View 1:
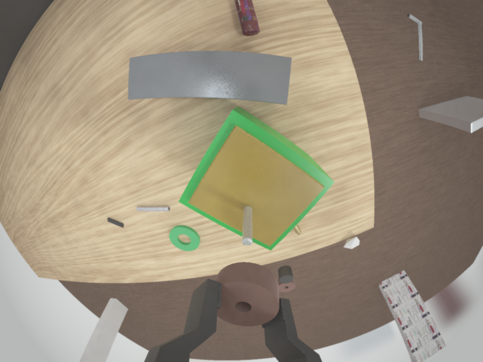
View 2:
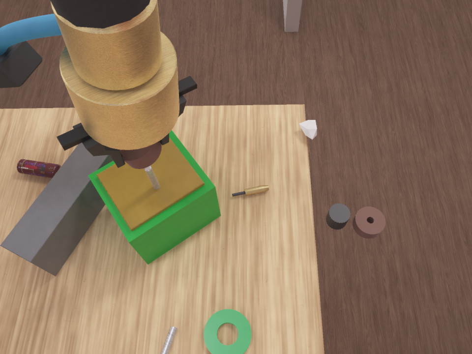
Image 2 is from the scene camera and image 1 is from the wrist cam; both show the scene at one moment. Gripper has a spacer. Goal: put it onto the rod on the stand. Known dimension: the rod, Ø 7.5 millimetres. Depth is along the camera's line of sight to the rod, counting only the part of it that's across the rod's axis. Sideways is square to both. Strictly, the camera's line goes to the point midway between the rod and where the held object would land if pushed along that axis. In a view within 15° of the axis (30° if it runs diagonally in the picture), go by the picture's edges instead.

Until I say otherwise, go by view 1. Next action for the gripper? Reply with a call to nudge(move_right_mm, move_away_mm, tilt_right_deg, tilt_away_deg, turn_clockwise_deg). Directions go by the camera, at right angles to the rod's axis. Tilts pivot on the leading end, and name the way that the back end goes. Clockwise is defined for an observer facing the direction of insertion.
nudge(-0.4, -4.7, 6, 12, 0)
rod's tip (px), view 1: (247, 243)
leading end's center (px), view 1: (246, 286)
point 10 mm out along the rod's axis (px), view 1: (247, 252)
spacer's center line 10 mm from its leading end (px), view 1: (244, 297)
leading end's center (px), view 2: (143, 151)
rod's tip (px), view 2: (147, 167)
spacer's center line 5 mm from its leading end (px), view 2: (141, 149)
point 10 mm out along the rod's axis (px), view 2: (145, 162)
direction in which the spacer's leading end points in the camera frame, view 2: [0.27, 0.43, 0.86]
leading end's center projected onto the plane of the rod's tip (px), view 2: (151, 168)
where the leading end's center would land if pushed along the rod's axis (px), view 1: (247, 247)
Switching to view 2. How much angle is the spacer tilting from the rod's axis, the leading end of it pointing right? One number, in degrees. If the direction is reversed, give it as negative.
12
